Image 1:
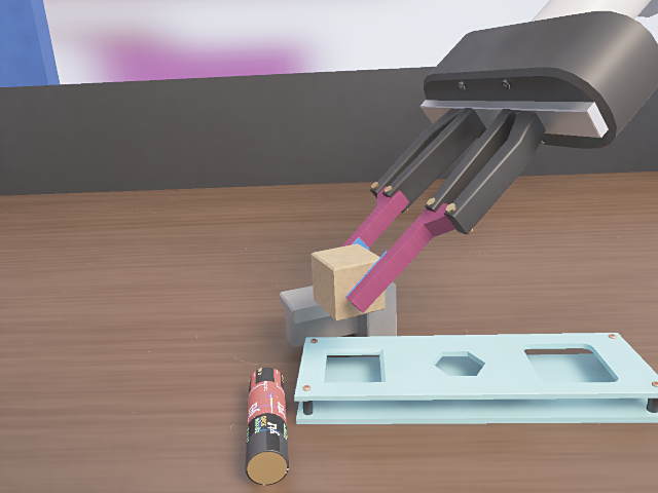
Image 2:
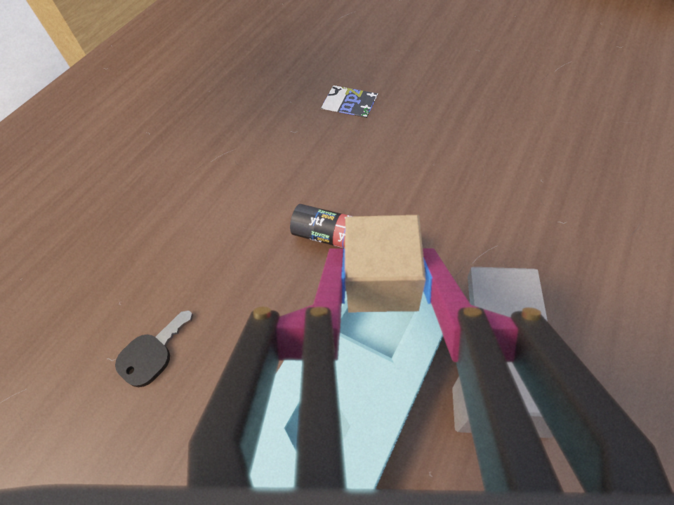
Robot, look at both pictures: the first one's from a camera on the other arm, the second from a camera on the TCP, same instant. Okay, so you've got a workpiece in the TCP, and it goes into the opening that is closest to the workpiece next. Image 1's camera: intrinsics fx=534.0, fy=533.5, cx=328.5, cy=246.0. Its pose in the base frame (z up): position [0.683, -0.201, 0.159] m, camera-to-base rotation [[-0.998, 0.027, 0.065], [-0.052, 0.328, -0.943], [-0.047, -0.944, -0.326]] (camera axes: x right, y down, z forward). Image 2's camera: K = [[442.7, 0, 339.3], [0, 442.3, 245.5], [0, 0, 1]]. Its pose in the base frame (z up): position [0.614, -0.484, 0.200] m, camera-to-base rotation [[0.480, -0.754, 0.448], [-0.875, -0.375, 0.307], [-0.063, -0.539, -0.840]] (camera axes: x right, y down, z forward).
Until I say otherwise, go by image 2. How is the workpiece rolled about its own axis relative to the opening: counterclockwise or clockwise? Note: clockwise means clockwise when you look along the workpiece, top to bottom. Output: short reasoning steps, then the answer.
Across its bottom, its midline runs from (350,282) to (413,281)
Matched to the opening, that would run from (354,269) to (411,294)
So it's rolled about 28° counterclockwise
=> counterclockwise

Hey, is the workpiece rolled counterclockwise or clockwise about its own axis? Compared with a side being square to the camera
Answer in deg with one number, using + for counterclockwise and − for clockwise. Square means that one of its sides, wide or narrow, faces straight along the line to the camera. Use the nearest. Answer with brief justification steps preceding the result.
Across its bottom, its midline runs from (350,282) to (413,281)
Square to the camera, that would run from (351,280) to (413,283)
So it's rolled about 4° counterclockwise
=> +4

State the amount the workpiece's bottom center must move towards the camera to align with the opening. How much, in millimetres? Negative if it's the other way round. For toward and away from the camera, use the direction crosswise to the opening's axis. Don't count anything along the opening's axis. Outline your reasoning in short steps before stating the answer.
Image 2: bottom at (382,281), opening at (376,316)
Image 1: bottom at (348,305), opening at (352,364)
Let g be the gap along the axis, d the offset away from image 2's camera, and s the offset to the right in image 2
s ≈ 2.0 mm
In image 2 it looks 13.7 mm out along the axis: 0.4 g + 0.92 d - 0.01 s = 13.7
In image 1 it looks 29.6 mm out along the axis: 0.85 g - 0.2 d + 0.48 s = 29.6
Solving: g = 33.8 mm, d = 0.2 mm
=> +0.2
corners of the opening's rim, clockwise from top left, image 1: (326,350), (379,350), (381,379), (323,380)
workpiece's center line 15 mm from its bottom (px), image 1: (347,278)
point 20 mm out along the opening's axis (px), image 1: (351,330)
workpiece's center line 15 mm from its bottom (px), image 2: (382,263)
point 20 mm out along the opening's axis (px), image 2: (377,297)
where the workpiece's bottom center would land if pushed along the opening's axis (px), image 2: (380,315)
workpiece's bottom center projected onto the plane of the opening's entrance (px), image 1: (350,362)

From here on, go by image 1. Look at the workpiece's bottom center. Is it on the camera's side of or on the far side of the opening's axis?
far side

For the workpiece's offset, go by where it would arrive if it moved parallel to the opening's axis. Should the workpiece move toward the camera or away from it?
toward
